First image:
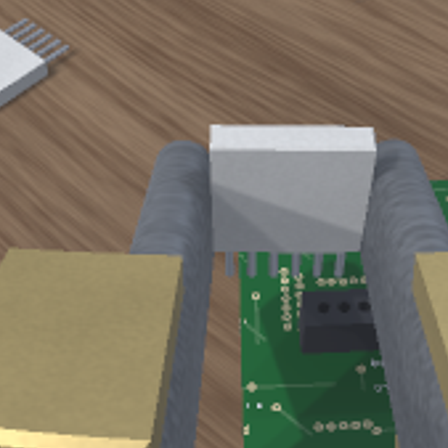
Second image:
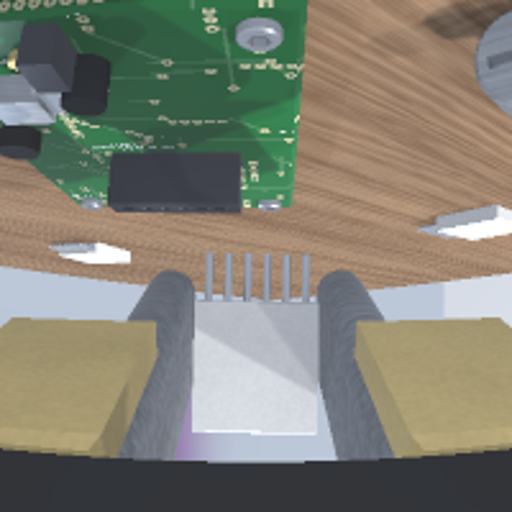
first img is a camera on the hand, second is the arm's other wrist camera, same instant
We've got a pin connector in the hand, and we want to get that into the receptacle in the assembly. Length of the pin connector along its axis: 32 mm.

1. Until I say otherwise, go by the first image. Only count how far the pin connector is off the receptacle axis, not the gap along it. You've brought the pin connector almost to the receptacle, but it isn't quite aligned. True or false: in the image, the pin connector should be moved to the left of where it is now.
False

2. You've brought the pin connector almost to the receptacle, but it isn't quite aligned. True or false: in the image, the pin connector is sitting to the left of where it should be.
True

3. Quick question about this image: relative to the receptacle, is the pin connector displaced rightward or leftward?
It's displaced leftward.
